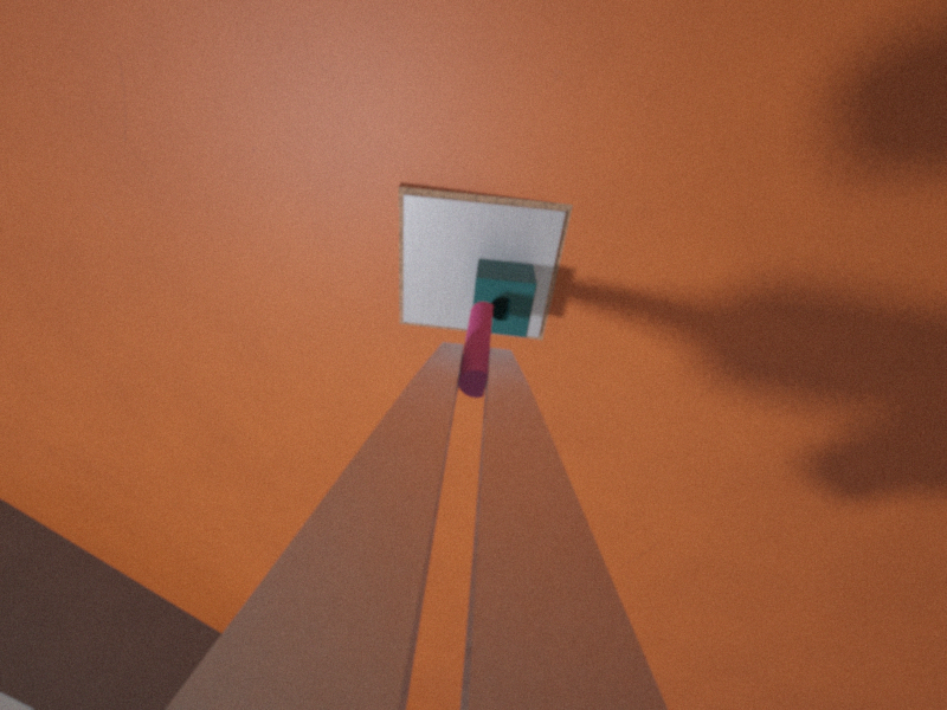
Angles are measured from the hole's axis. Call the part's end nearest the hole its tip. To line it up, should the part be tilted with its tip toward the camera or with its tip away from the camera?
Tilt it 2° with its tip away from the camera.

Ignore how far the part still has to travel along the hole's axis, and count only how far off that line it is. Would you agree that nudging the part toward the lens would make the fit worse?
Yes

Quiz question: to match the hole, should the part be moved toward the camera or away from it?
Away from it

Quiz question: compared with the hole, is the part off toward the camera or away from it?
Toward it

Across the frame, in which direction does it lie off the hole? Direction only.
left

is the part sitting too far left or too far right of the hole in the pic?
too far left
